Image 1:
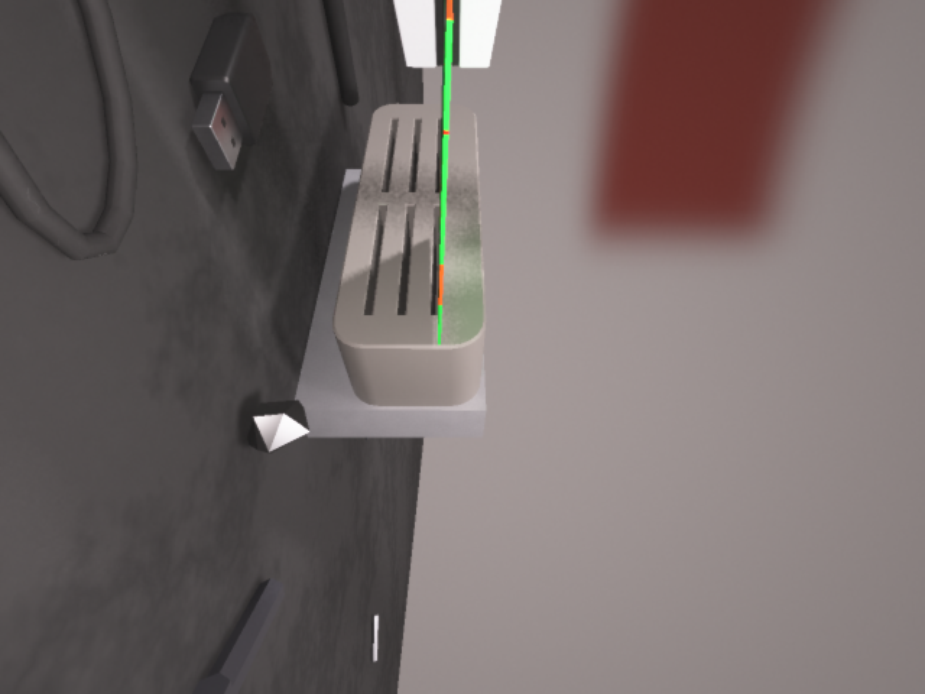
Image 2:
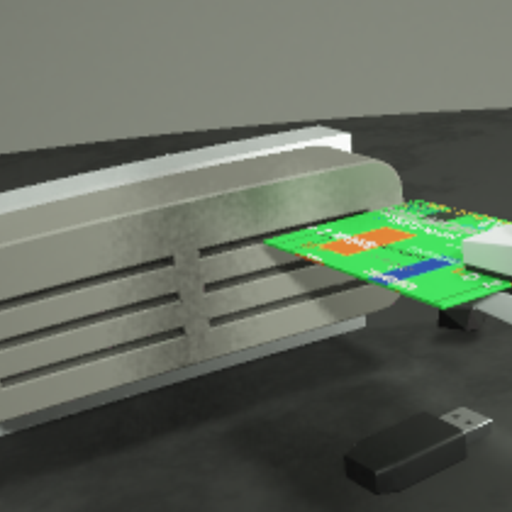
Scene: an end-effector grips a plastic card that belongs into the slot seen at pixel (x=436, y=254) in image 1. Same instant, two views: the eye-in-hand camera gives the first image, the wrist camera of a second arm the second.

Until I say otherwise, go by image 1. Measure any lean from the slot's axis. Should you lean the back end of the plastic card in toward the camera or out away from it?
away

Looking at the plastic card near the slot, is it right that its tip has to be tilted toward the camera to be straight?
Yes

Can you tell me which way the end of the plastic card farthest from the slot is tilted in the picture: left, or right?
Right

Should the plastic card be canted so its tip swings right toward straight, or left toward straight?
Right

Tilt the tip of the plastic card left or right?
Right

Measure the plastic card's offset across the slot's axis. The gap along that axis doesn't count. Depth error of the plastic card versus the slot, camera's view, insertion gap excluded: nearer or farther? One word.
nearer

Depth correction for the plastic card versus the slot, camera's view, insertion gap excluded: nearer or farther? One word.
farther

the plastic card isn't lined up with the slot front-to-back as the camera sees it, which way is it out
forward, toward the camera

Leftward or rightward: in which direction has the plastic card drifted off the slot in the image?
Rightward
